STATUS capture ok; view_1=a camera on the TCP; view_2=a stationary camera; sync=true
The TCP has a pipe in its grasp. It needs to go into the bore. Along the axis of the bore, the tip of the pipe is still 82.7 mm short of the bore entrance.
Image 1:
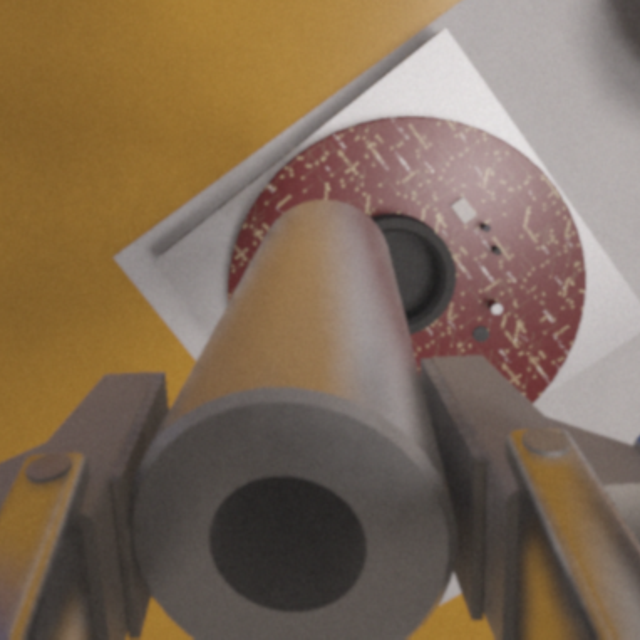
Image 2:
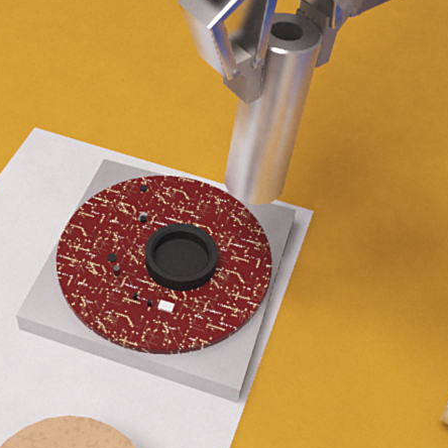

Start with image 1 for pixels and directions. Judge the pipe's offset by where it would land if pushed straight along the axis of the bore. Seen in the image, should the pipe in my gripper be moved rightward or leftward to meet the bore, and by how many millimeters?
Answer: Rightward, 32.0 mm
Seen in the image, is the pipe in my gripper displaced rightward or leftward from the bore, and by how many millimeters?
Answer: Leftward, 32.0 mm
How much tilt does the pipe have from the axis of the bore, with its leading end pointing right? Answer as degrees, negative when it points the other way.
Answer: +3.5
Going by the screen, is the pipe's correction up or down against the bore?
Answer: The correction is down on the screen.
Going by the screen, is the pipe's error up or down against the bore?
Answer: The error is up on the screen.
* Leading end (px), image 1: x=324, y=263
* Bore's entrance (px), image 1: x=394, y=279
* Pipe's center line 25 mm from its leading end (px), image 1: x=320, y=292
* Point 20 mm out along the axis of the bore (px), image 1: x=400, y=294
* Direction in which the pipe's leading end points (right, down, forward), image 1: [0.09, -0.23, 0.97]
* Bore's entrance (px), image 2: x=181, y=251
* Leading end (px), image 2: x=254, y=183
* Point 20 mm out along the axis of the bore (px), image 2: x=182, y=234
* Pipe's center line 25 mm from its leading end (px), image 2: x=260, y=153
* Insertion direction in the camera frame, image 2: [0.02, 0.65, 0.76]
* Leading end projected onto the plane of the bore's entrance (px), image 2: x=241, y=260
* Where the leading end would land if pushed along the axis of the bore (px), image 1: x=319, y=210
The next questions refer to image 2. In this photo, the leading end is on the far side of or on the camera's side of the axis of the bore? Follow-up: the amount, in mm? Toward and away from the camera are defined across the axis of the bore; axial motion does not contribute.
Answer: 2.2 mm to the camera's side
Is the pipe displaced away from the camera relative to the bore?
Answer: No
